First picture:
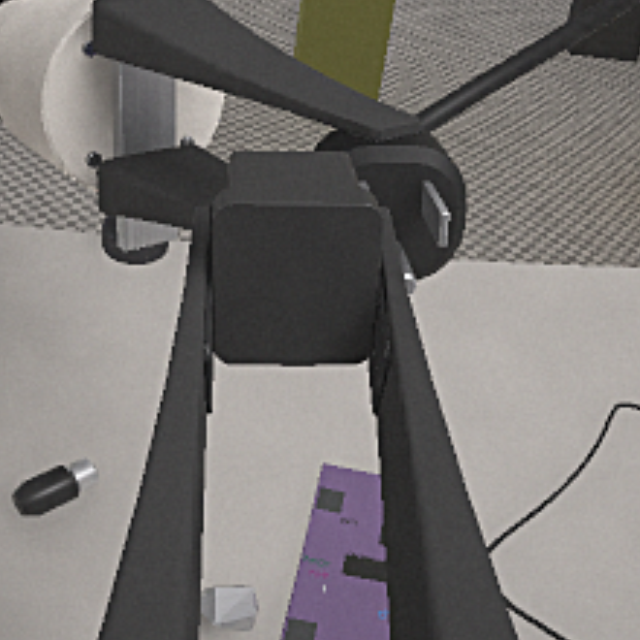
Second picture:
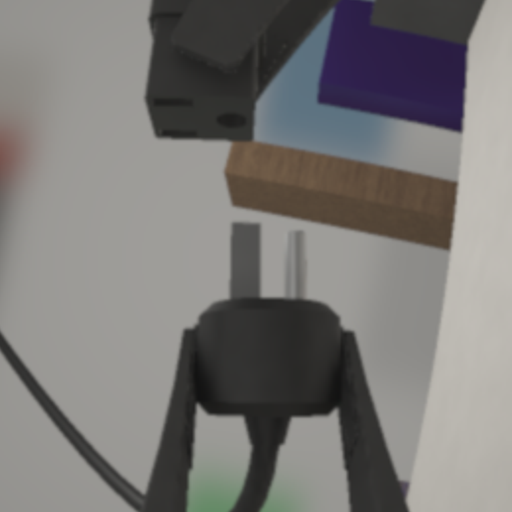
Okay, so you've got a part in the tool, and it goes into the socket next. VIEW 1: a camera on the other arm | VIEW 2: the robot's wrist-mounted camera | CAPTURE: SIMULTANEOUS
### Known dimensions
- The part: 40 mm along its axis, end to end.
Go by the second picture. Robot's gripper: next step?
Shift the part 15 mm left and 22 mm closer to the camera. Then slide it straight in.
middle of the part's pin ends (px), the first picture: (406, 257)
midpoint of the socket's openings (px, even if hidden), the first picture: (288, 214)
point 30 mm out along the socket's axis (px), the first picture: (281, 151)
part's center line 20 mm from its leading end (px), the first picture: (389, 216)
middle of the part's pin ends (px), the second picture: (269, 232)
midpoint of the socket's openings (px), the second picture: (201, 119)
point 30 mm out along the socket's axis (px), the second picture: (190, 269)
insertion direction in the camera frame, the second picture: [0.04, -0.96, 0.26]
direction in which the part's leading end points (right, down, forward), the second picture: [0.02, -0.97, 0.26]
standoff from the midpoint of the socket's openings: 15 mm
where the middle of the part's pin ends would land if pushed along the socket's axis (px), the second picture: (271, 168)
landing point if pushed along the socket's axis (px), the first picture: (422, 298)
